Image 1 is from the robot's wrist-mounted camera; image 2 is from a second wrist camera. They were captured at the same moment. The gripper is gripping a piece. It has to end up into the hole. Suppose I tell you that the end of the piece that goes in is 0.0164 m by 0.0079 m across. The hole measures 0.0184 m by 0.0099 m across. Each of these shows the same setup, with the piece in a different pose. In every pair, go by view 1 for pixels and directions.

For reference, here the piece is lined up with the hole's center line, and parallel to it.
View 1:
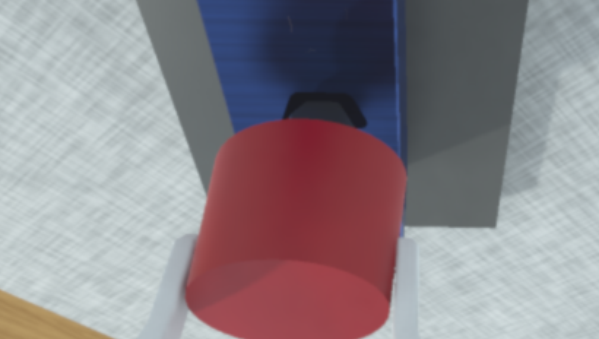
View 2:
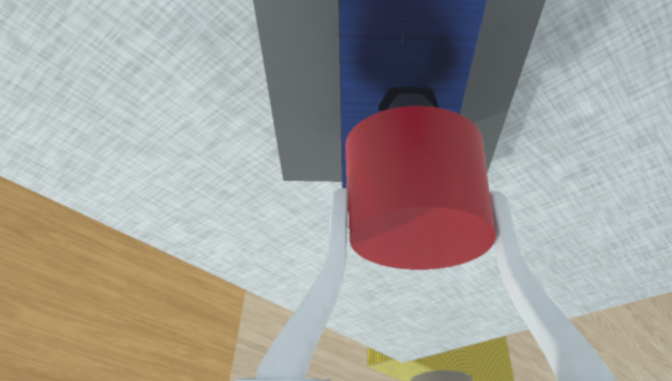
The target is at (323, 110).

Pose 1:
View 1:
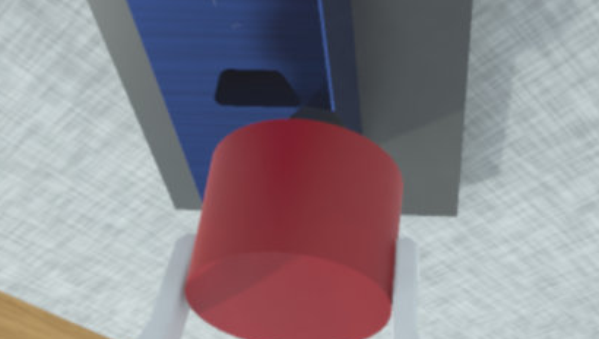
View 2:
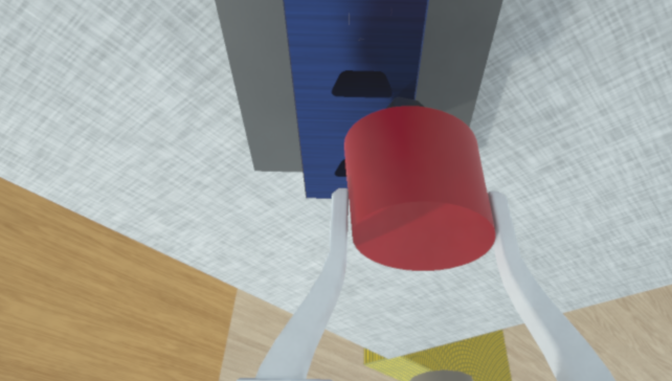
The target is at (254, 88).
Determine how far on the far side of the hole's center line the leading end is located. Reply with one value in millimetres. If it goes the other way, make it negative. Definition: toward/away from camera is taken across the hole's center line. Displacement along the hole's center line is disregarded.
1.5
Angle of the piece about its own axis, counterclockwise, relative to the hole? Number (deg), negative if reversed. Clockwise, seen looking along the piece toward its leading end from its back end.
-14

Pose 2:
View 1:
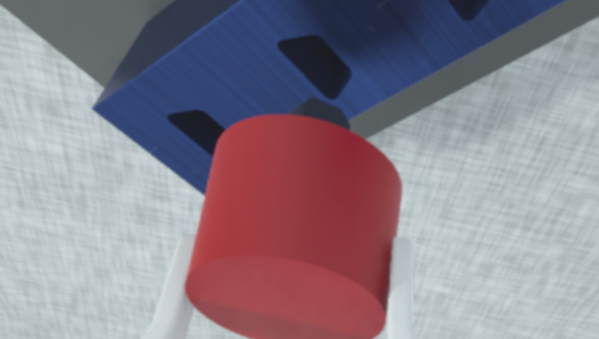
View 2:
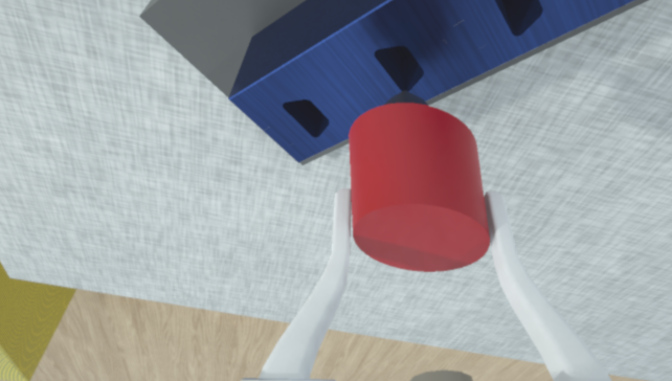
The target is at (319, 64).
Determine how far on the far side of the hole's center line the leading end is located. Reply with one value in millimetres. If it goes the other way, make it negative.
2.2
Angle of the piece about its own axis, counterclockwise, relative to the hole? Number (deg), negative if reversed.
25
